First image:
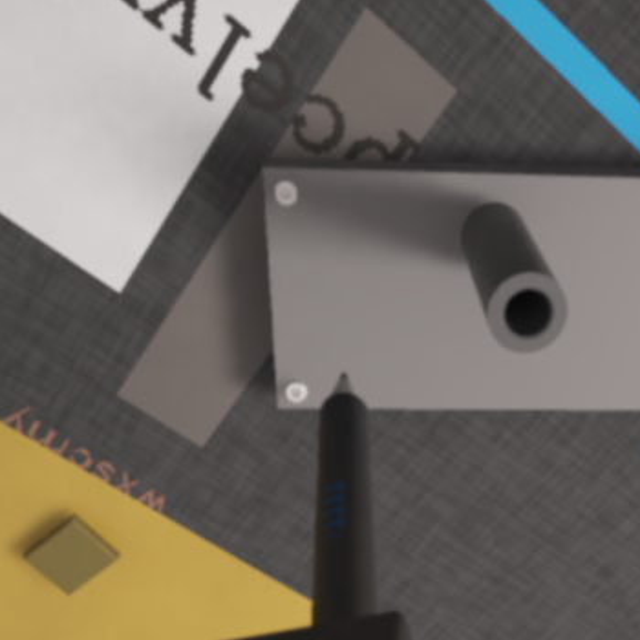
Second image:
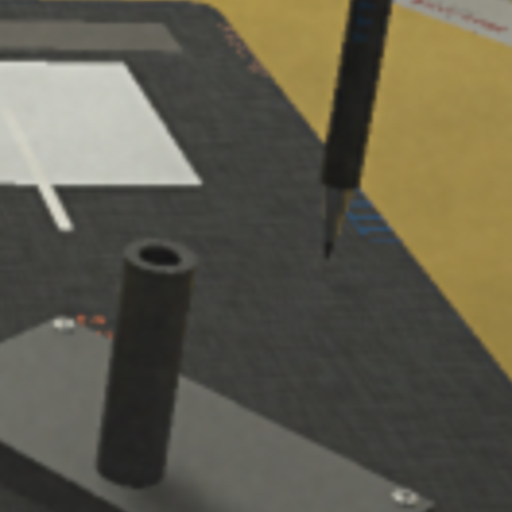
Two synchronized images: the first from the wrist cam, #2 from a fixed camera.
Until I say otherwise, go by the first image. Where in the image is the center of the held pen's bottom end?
[343, 374]
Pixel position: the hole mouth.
[527, 314]
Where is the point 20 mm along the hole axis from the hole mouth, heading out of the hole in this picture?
[543, 348]
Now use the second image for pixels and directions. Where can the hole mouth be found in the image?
[160, 255]
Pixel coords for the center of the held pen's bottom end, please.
[325, 260]
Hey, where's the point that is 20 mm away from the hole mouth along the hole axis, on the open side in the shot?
[171, 178]
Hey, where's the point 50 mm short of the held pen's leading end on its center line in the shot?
[361, 56]
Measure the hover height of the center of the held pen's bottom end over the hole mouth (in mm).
12.2 mm
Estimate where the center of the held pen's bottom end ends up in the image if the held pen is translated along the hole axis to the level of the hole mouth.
[317, 307]
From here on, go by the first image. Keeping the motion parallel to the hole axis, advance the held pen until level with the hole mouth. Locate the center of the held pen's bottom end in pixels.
[343, 352]
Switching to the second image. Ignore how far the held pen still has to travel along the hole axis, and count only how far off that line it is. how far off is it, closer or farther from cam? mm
closer, 13.4 mm
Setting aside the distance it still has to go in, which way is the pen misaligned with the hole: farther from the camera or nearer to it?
Nearer
